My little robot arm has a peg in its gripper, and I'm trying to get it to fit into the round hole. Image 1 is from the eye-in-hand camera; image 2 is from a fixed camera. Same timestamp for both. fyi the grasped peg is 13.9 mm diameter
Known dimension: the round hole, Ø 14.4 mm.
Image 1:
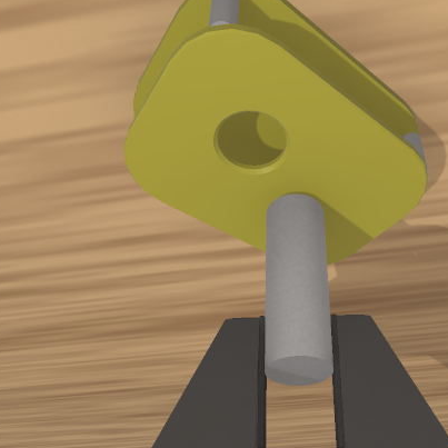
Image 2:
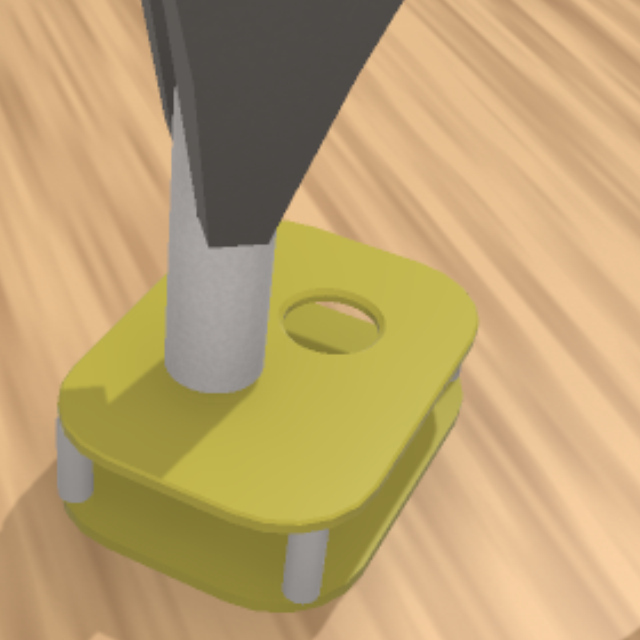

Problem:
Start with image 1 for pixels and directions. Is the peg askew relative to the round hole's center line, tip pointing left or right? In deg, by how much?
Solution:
0°

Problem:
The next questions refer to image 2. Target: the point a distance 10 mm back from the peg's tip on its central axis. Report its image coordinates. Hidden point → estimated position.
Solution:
(217, 303)

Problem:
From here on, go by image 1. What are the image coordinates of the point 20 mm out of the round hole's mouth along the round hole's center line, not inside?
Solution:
(249, 217)

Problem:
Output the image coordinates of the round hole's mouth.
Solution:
(252, 144)

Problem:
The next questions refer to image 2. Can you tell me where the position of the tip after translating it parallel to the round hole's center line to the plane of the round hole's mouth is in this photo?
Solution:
(213, 369)

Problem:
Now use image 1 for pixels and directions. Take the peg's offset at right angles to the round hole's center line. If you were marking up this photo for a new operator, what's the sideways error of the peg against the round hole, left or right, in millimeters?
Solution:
Right, 9.6 mm

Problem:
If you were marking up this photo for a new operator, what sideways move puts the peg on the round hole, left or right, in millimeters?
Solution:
Left, 9.6 mm

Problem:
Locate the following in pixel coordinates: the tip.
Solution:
(295, 215)

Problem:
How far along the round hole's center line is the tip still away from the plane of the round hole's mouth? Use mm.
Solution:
1.5 mm

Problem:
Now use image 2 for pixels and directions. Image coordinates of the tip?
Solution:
(214, 360)

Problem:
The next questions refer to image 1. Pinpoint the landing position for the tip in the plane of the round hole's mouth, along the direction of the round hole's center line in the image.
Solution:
(294, 210)

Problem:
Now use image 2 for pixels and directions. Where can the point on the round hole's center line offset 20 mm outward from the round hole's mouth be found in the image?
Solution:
(346, 206)

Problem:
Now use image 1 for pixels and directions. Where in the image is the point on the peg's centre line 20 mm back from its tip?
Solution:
(296, 283)

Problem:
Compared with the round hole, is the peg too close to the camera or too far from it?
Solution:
Too far

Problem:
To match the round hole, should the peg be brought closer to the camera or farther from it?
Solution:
Closer

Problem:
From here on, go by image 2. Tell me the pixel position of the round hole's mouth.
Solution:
(331, 320)

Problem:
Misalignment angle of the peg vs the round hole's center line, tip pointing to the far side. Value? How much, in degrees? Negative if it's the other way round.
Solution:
0
